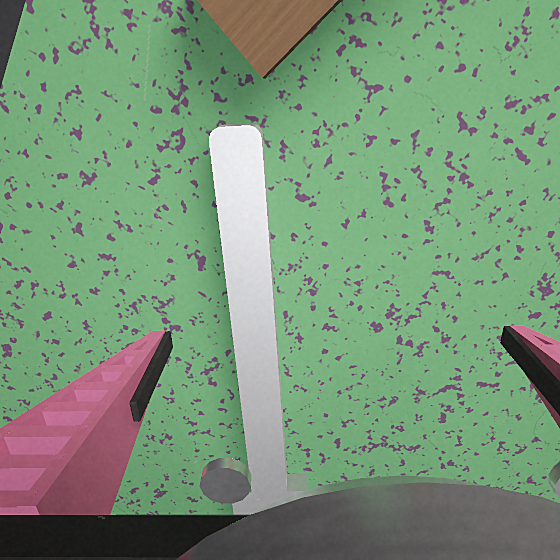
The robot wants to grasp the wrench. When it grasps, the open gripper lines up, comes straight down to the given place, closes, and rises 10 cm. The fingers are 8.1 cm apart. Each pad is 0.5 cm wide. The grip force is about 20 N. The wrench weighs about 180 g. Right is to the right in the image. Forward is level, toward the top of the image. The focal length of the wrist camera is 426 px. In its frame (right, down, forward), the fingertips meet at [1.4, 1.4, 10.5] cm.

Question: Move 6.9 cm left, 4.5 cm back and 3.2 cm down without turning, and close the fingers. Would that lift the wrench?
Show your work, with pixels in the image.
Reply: Open fingertips: [19, 394] and [239, 392]
Their height above the table: 0.6 cm
Way in: a finger hits the wrench at [239, 390].
Answer: No.

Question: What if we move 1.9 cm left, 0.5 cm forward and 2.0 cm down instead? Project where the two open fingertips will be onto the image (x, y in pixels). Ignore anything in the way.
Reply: [122, 286] and [404, 281]

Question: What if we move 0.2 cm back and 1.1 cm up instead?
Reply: [161, 372] and [520, 368]

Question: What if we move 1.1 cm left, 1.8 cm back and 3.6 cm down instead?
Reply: [171, 327] and [408, 323]
